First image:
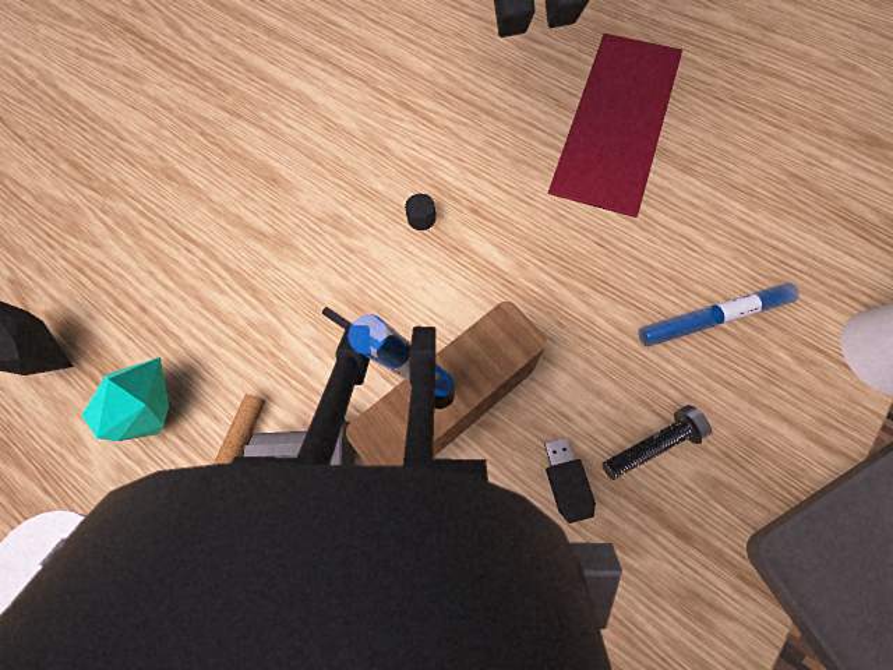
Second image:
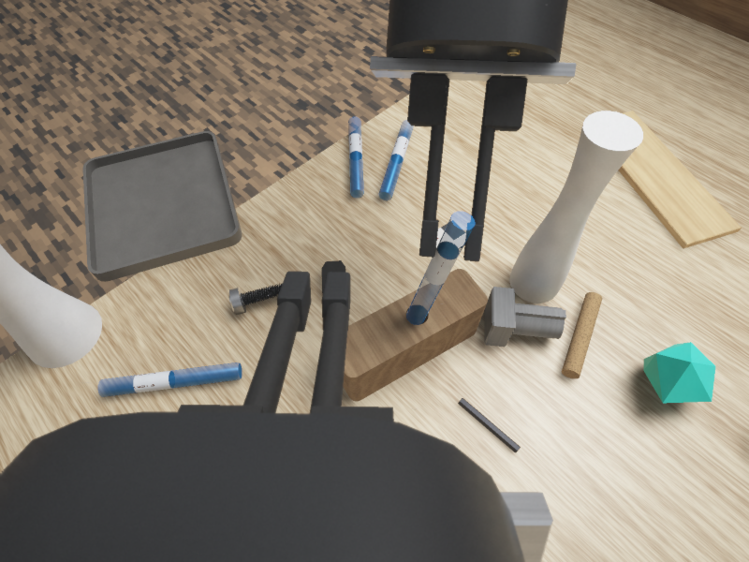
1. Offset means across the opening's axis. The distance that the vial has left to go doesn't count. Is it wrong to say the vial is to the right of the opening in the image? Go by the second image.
Yes
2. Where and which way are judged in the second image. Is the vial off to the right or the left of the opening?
It's off to the left.
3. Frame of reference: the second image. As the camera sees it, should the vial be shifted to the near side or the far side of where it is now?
the far side
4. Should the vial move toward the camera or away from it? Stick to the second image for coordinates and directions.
away
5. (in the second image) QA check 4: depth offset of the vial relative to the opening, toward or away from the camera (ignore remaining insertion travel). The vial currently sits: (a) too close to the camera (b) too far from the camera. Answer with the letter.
a
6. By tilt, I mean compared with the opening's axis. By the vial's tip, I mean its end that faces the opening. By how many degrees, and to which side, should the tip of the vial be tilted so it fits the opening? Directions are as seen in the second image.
10° to the right
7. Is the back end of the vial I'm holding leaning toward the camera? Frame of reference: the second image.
No.
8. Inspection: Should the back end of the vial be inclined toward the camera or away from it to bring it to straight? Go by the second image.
The back end should be inclined 5° toward the camera.
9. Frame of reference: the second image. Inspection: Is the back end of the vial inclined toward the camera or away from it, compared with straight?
The back end is inclined 5° away from the camera.
